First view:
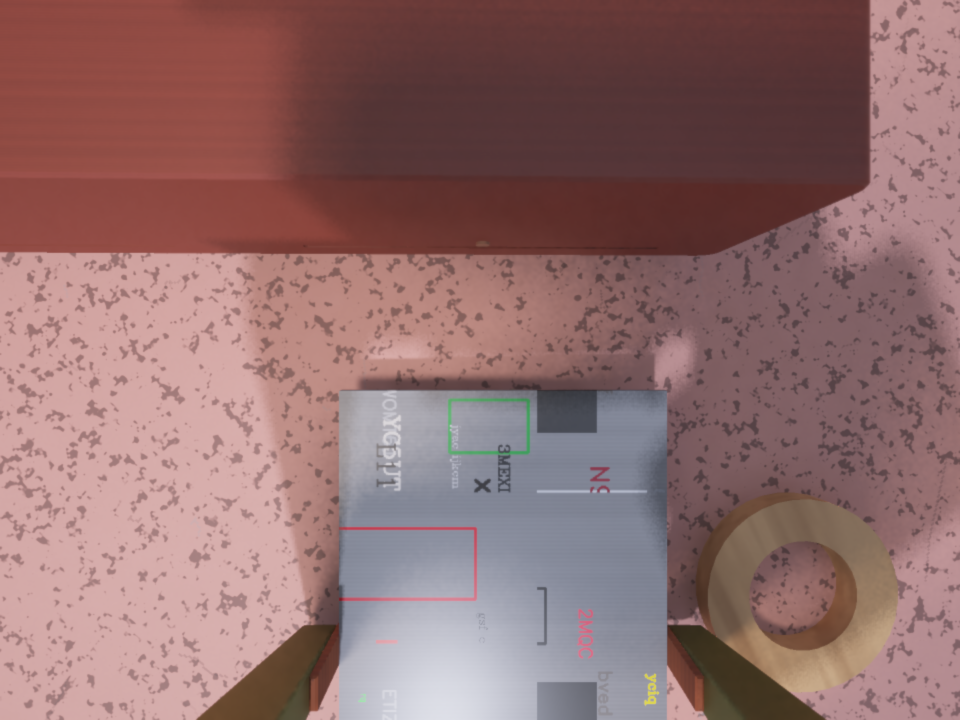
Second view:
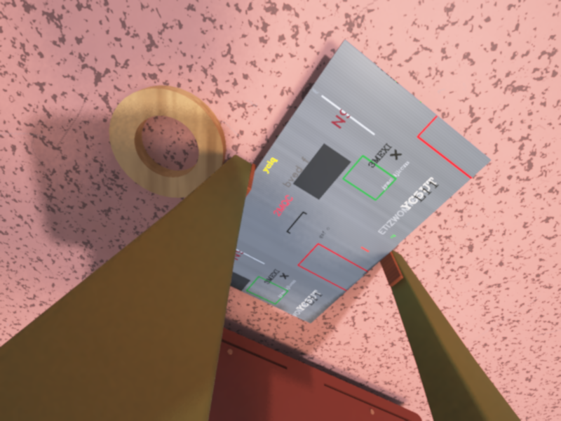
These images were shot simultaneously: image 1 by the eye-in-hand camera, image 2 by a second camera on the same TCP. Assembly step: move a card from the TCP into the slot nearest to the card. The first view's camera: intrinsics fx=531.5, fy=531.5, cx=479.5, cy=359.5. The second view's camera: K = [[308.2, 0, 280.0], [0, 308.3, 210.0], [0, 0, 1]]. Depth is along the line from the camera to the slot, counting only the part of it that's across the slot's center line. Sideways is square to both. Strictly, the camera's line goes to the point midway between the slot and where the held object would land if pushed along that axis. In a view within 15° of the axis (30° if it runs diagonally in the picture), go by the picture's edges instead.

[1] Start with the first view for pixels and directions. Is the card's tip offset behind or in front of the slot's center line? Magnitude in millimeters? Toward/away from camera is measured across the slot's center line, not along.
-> Behind, 6.4 mm
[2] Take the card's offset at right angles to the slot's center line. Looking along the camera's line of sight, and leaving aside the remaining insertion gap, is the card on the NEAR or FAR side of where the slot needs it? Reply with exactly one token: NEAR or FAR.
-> FAR
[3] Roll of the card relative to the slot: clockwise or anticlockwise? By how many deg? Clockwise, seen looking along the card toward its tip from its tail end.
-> Anticlockwise, 1°
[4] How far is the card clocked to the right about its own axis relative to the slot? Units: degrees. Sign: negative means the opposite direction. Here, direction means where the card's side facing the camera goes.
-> -1
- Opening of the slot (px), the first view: [482, 247]
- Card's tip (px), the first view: [502, 389]
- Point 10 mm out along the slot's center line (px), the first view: [482, 312]
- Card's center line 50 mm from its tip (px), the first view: [502, 691]
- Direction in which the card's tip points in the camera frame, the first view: [0.00, -1.00, 0.00]
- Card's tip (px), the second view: [253, 296]
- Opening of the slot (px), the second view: [231, 344]
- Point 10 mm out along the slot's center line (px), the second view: [243, 331]
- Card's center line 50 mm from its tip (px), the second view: [336, 203]
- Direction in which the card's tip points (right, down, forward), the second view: [-0.56, 0.70, 0.44]
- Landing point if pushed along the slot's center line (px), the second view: [226, 327]
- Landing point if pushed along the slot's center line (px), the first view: [502, 255]
